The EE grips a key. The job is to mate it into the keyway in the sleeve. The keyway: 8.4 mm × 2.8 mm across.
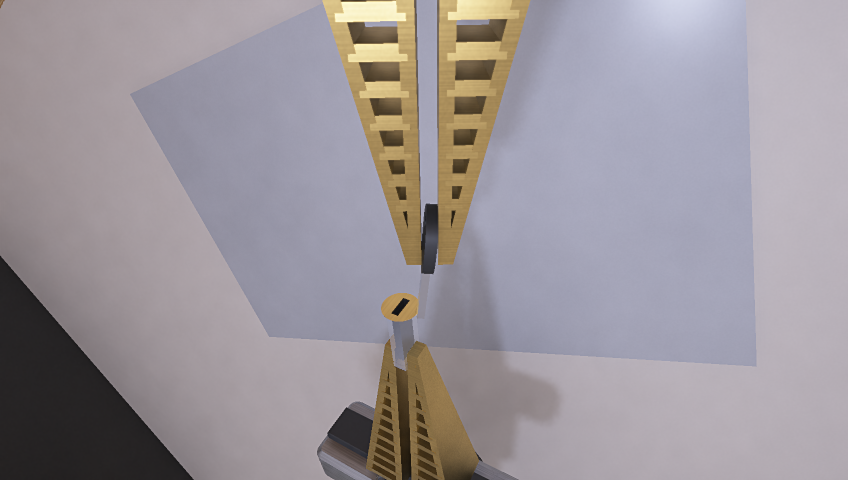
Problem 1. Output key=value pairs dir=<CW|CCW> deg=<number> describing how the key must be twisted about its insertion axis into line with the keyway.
dir=CW deg=29
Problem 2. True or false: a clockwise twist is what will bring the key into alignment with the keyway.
True
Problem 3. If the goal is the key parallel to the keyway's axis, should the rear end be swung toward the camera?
No
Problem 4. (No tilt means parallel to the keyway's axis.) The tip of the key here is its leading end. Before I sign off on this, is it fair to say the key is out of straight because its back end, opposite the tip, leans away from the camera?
No
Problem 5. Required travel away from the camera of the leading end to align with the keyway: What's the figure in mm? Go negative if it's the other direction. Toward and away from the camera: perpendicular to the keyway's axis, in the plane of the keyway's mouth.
5.4
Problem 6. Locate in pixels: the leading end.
[420, 315]
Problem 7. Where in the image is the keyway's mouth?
[400, 306]
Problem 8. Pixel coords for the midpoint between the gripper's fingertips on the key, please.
[429, 257]
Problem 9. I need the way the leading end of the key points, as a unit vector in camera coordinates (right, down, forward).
[-0.08, 0.75, 0.65]
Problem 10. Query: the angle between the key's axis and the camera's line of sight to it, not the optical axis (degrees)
40°
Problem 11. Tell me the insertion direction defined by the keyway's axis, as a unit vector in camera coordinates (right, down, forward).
[0.06, 0.79, 0.61]
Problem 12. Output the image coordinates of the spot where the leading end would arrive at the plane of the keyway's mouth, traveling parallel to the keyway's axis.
[420, 315]
